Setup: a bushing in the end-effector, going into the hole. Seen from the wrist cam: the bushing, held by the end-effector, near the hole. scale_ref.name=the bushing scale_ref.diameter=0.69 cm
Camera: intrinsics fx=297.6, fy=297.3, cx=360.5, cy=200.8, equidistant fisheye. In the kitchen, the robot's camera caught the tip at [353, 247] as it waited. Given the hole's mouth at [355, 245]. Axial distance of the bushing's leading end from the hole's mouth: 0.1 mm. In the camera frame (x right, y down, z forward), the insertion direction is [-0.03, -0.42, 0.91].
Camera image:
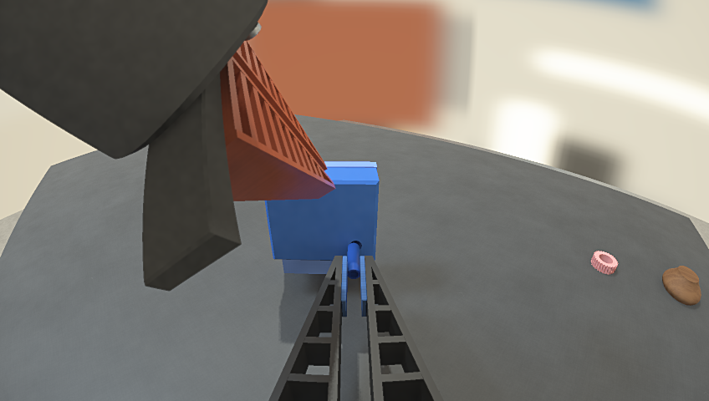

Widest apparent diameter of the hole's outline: 12 px
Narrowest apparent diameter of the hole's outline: 10 px
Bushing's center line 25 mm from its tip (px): [353, 274]
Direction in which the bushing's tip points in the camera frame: [-0.03, -0.42, 0.91]
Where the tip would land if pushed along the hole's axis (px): [353, 247]
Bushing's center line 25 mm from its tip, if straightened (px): [353, 274]
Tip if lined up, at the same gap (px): [355, 245]

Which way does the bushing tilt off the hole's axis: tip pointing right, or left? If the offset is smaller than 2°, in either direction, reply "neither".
neither

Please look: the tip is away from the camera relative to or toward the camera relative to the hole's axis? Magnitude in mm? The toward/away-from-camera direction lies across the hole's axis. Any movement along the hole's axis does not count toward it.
Away, 1.2 mm

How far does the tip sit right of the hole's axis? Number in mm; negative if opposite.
-1.3

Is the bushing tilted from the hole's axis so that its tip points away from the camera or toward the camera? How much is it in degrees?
0°

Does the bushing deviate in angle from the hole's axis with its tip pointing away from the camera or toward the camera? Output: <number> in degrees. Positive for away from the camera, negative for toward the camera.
0
